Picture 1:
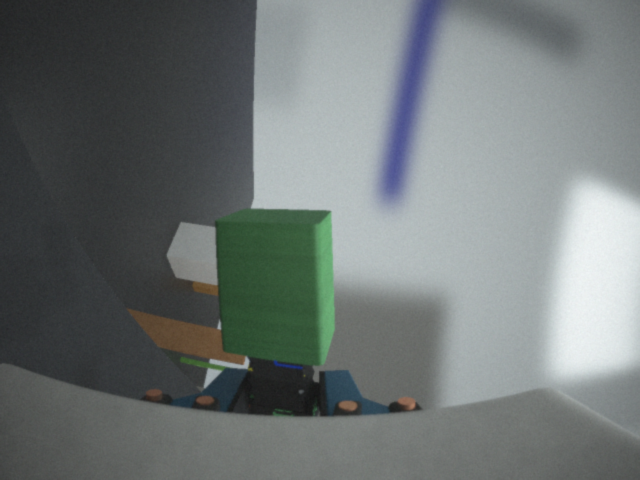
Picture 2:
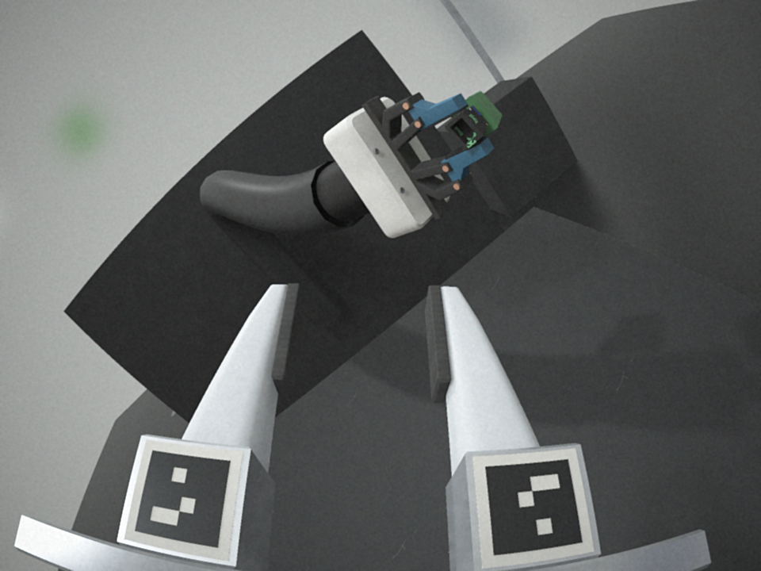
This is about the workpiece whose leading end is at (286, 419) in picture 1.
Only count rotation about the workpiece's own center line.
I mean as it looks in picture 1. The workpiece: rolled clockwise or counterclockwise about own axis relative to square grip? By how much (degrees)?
clockwise, 11°
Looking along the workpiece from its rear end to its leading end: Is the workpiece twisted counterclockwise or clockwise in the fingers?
clockwise
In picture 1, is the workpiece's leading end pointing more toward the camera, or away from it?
away
